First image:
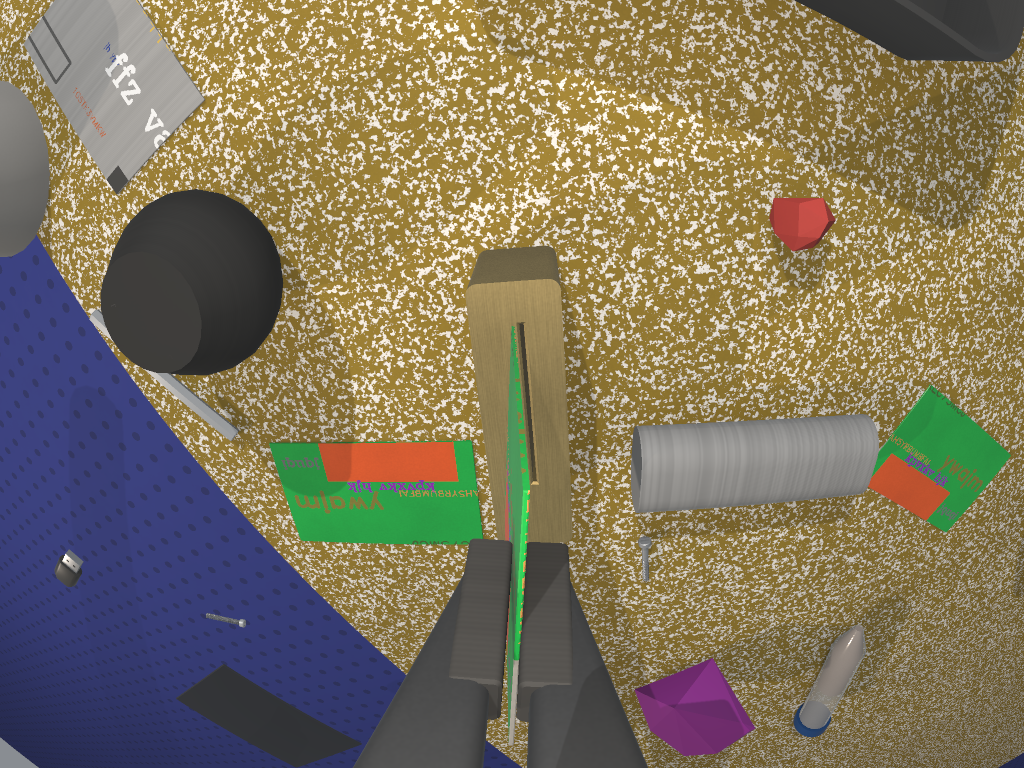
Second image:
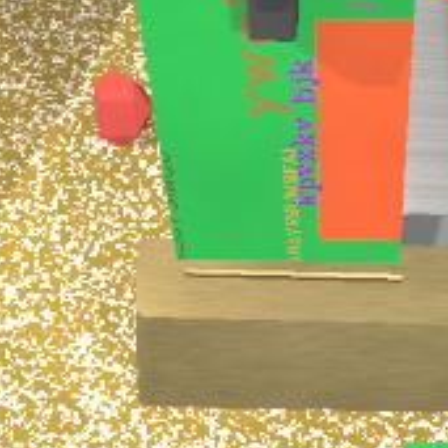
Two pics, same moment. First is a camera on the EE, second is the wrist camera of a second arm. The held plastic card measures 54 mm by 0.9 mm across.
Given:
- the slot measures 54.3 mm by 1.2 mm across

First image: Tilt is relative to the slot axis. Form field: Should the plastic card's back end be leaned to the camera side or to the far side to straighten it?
The back end should be leaned 8° to the far side.

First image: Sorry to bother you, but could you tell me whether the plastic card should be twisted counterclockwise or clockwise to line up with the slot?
Counterclockwise

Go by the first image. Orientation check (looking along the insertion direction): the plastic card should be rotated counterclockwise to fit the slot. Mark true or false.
True

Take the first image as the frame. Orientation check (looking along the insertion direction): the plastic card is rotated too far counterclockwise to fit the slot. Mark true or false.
False

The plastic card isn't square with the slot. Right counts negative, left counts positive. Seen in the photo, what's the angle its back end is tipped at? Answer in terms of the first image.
-3°

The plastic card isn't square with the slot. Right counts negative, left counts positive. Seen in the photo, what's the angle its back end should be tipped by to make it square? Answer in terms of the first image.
3°

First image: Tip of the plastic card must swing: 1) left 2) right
2

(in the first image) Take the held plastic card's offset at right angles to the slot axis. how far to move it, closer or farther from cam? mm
farther, 2.6 mm

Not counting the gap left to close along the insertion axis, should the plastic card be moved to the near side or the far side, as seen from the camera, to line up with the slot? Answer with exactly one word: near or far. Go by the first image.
far

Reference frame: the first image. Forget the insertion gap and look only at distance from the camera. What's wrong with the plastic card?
Too close to the camera.

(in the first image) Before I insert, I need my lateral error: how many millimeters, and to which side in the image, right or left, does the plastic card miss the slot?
5.4 mm, left
